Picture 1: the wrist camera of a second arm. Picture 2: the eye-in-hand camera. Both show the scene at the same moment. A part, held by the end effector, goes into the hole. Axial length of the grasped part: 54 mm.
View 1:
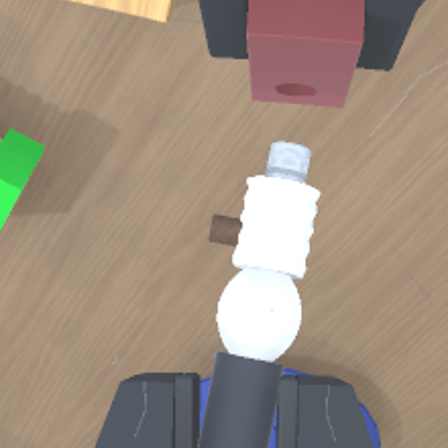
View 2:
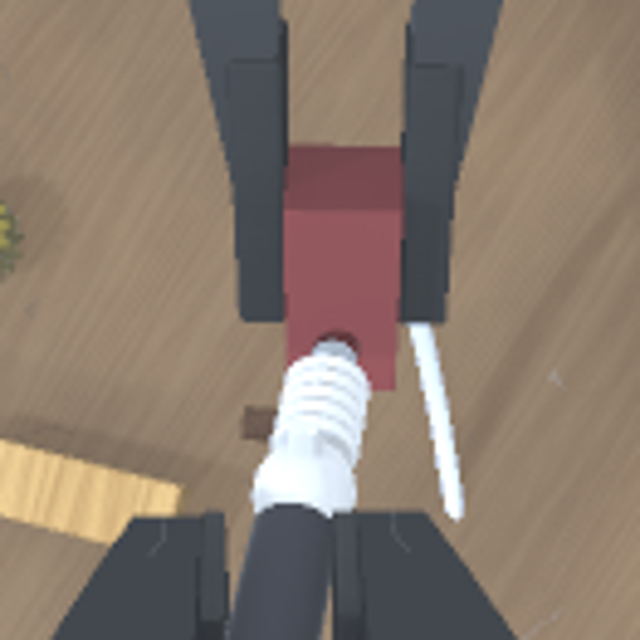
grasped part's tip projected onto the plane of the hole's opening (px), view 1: (296, 73)
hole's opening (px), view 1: (295, 90)
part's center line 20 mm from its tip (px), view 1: (265, 285)
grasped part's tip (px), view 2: (334, 357)
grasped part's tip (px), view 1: (291, 147)
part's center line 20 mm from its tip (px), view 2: (310, 468)
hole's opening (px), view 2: (337, 349)
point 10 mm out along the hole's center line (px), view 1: (291, 152)

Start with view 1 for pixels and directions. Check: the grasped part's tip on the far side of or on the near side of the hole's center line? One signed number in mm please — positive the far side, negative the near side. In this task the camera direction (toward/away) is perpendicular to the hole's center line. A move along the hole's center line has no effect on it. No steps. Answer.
-8.2
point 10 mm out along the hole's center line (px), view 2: (335, 399)

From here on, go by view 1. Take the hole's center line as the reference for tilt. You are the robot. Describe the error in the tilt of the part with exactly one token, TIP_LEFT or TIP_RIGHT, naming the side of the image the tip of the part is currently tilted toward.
TIP_RIGHT

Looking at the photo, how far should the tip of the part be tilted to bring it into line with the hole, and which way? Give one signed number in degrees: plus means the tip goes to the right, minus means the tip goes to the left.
-6°
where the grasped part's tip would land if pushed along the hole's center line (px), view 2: (336, 301)

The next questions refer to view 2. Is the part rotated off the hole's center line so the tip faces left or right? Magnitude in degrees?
6° right

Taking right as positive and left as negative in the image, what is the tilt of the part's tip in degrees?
6°
